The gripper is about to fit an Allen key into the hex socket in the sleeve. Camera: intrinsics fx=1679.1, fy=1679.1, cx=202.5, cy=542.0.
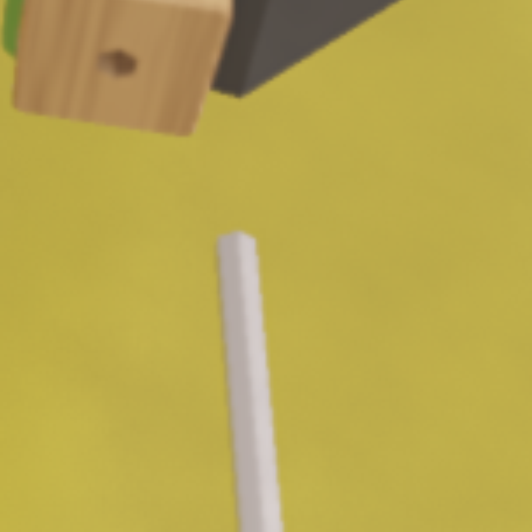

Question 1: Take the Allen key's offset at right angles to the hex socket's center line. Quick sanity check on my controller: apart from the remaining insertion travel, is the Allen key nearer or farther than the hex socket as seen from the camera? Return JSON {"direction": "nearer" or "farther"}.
{"direction": "farther"}
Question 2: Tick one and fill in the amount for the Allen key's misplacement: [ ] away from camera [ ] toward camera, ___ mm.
Away from camera, 2 mm
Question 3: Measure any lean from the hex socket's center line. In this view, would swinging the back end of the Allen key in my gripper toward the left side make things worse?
No
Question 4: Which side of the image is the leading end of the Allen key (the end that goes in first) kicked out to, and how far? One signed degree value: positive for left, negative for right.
5°
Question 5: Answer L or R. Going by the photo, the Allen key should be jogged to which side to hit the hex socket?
L
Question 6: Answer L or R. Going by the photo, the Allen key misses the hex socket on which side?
R
